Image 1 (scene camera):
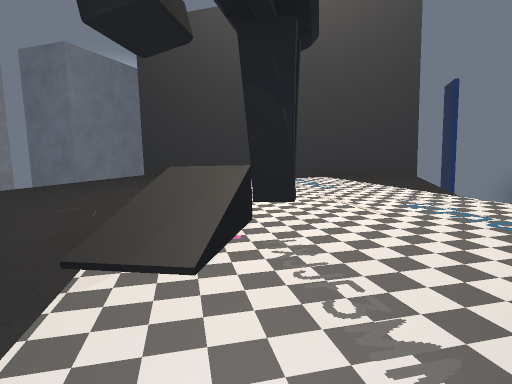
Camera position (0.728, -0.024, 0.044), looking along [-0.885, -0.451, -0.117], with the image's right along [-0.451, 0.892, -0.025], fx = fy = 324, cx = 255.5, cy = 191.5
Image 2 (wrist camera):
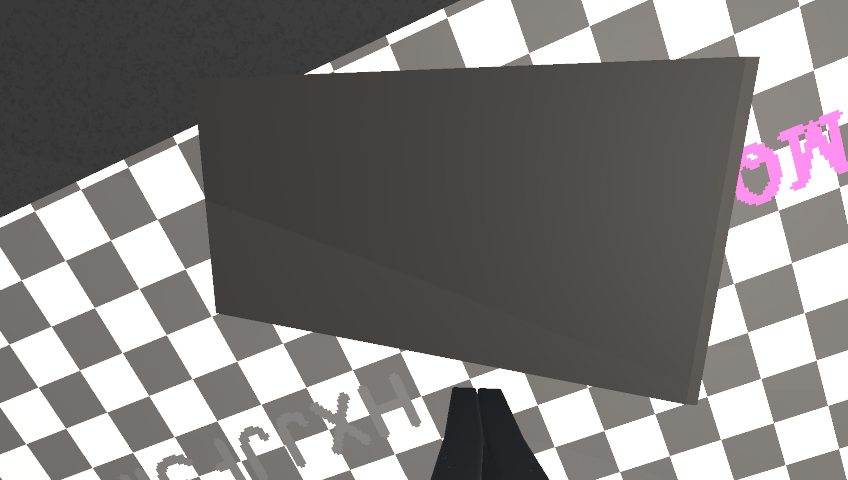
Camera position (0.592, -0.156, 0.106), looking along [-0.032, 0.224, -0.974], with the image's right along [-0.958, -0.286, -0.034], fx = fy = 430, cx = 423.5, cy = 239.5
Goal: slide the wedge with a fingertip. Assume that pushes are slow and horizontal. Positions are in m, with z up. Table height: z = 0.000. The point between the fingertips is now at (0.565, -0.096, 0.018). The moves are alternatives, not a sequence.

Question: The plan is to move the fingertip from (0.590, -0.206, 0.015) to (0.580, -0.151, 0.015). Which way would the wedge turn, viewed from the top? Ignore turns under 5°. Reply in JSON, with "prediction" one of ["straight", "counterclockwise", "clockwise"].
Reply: {"prediction": "straight"}

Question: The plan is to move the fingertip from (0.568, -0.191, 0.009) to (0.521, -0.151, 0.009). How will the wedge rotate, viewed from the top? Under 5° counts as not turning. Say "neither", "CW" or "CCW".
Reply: CW

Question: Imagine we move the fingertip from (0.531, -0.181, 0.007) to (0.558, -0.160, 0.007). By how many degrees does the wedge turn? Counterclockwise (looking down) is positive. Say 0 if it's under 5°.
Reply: 0

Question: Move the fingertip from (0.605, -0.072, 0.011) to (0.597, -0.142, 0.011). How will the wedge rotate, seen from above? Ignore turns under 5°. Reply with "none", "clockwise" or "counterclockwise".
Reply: clockwise

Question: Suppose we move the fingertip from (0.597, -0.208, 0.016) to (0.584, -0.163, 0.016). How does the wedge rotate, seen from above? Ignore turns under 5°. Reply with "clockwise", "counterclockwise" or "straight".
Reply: straight

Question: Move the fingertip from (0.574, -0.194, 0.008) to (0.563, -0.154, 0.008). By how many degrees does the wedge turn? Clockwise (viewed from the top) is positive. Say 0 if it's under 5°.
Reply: 20
